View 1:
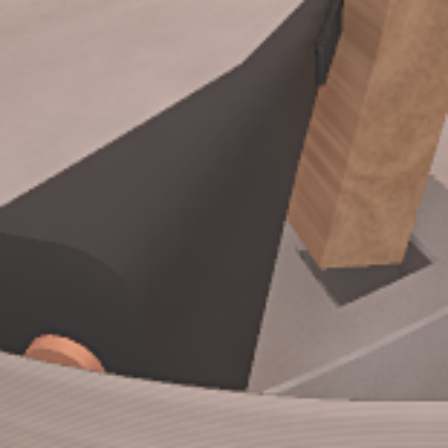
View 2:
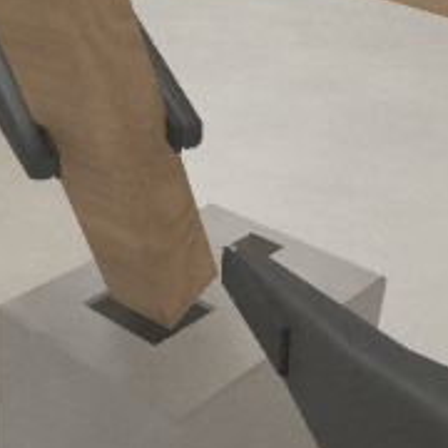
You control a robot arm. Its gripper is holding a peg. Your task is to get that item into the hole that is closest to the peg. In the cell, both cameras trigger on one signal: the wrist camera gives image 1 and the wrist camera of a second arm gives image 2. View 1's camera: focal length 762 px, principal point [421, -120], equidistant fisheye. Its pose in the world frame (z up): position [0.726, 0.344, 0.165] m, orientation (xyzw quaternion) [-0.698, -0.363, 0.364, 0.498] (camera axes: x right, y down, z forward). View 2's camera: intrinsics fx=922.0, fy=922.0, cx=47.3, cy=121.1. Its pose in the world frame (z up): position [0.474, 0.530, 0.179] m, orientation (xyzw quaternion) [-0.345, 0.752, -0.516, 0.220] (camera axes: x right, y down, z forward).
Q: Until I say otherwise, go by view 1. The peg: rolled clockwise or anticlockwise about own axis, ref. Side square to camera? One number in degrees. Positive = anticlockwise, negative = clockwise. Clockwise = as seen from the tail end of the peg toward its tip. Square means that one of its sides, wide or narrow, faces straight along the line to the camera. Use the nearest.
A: 33
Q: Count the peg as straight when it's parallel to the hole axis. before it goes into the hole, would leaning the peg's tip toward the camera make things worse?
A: yes
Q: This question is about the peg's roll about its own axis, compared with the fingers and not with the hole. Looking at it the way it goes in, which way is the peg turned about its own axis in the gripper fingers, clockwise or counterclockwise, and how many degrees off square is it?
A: 31° counterclockwise
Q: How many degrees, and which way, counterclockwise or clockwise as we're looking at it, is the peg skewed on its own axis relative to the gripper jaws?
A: 31 degrees counterclockwise
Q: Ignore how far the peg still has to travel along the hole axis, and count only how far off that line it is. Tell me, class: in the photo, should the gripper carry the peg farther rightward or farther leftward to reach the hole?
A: It should carry it farther rightward.
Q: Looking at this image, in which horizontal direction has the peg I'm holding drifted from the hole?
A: To the left.
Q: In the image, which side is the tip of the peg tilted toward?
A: Left
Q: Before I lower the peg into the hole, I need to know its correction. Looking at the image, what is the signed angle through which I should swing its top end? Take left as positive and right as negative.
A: 25°
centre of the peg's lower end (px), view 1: [341, 243]
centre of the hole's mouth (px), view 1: [363, 254]
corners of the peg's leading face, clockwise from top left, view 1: [288, 221], [360, 220], [396, 264], [320, 268]
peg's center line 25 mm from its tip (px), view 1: [369, 141]
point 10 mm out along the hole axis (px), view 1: [354, 220]
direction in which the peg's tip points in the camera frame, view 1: [-0.26, 0.97, 0.05]
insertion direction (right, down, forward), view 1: [0.15, 0.96, 0.24]
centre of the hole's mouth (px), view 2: [149, 305]
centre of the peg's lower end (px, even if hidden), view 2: [165, 287]
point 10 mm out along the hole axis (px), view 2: [152, 270]
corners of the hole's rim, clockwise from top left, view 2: [87, 303], [145, 273], [212, 308], [154, 342]
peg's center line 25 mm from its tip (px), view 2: [139, 218]
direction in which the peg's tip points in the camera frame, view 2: [0.32, 0.74, 0.59]
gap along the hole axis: 4.3 mm
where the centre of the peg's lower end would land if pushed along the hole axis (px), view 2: [163, 302]
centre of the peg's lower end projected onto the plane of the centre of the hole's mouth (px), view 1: [345, 257]
